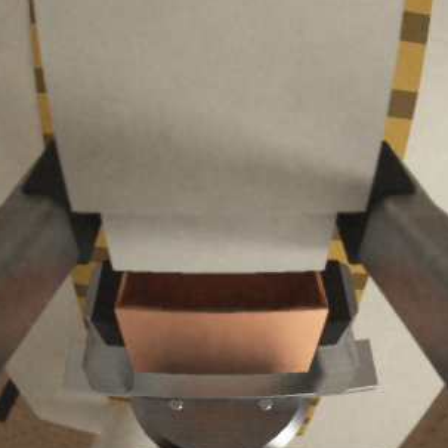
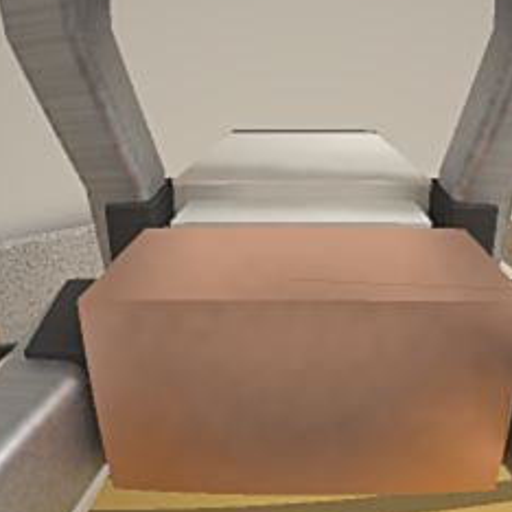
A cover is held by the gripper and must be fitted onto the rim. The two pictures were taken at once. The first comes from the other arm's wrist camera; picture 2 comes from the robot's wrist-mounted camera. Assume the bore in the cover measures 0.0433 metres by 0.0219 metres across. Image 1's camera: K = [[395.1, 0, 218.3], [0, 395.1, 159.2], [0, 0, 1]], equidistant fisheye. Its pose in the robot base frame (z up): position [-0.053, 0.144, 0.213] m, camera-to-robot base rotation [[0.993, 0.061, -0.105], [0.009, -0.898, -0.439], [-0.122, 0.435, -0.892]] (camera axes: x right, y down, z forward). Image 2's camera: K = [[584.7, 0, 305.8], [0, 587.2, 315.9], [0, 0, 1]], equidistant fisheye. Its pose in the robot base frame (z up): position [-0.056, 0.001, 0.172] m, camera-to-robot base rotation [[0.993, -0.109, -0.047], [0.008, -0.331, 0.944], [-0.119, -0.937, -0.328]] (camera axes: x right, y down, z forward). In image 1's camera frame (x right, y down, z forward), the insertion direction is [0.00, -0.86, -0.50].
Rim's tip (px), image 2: (301, 282)
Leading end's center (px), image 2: (304, 306)
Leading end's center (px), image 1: (221, 271)
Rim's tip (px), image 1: (218, 238)
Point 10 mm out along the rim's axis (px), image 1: (218, 270)
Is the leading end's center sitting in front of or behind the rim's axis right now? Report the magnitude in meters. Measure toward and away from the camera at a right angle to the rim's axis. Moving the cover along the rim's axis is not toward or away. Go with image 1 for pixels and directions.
0.0000 m
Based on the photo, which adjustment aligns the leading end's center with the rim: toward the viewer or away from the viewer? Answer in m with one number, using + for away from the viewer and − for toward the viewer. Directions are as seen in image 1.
0.0000
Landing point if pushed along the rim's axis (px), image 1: (221, 238)
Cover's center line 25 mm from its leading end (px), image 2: (304, 395)
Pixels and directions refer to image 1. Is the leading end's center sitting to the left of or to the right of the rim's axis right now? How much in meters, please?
Right, 0.0006 m
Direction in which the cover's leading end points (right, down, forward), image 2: [0.00, -0.40, 0.92]
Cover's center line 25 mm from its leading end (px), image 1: (221, 332)
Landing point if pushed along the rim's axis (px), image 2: (305, 282)
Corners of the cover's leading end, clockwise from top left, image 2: (146, 227), (464, 228), (448, 377), (161, 376)
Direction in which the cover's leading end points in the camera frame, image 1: [0.00, -0.86, -0.50]
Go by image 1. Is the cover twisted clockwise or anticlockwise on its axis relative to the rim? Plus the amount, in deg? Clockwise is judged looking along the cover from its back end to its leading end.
0.0°
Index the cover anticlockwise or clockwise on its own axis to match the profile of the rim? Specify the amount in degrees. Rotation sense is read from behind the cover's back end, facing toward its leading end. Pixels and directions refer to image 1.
0.0°
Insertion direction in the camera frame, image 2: [0.00, -0.40, 0.92]
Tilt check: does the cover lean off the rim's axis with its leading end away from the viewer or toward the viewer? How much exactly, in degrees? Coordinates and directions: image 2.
0.0°
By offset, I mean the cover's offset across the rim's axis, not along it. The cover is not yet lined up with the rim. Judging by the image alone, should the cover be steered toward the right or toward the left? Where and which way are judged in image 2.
Toward the left
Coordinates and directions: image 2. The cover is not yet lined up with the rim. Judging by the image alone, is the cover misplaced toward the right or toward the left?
Toward the right
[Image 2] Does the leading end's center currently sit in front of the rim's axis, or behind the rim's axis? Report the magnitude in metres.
0.0000 m
